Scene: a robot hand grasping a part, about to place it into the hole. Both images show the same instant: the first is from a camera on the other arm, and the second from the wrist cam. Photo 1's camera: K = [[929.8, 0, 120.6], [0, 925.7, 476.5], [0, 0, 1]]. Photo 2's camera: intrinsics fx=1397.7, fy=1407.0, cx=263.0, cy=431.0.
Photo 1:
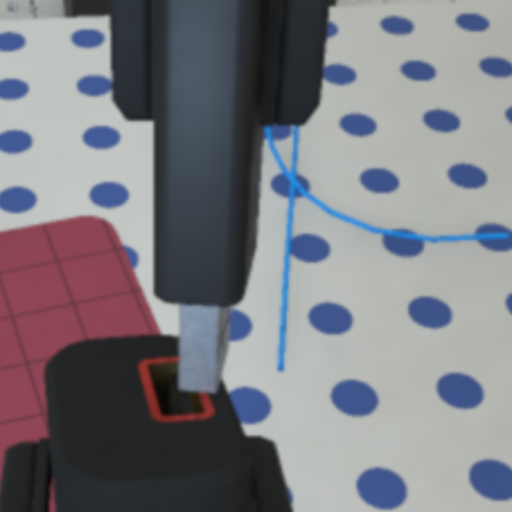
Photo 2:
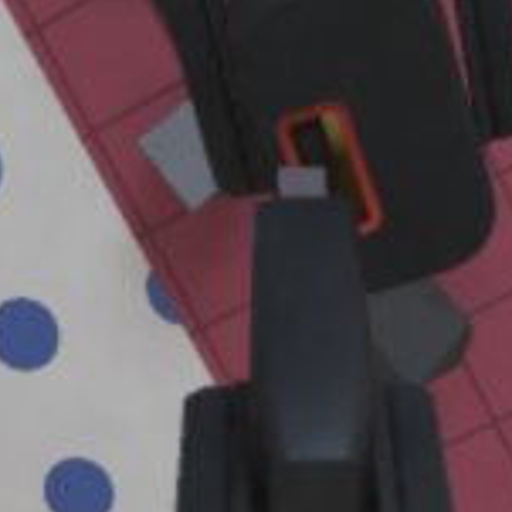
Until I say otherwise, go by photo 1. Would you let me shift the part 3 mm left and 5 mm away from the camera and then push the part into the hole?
No. That move goes the wrong way. Roll the part 18.4° counterclockwise, as seen from its tail end. Shift the part 3 mm left and 5 mm towards the camera. Then guide it straight in.
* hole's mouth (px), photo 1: (174, 387)
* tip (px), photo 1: (204, 368)
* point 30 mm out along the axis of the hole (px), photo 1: (177, 118)
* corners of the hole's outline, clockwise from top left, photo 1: (146, 363), (186, 360), (205, 413), (161, 417)
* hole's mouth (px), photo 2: (330, 174)
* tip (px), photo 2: (301, 220)
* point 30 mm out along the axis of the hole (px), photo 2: (343, 342)
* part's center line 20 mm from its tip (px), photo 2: (306, 329)
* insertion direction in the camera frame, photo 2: [0.00, -0.60, 0.80]
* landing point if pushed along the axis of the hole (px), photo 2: (301, 220)
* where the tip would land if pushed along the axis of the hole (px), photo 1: (204, 369)

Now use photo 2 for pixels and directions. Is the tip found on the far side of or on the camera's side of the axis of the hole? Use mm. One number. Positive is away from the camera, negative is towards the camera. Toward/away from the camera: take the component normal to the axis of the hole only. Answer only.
5

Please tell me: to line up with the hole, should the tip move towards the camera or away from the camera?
towards
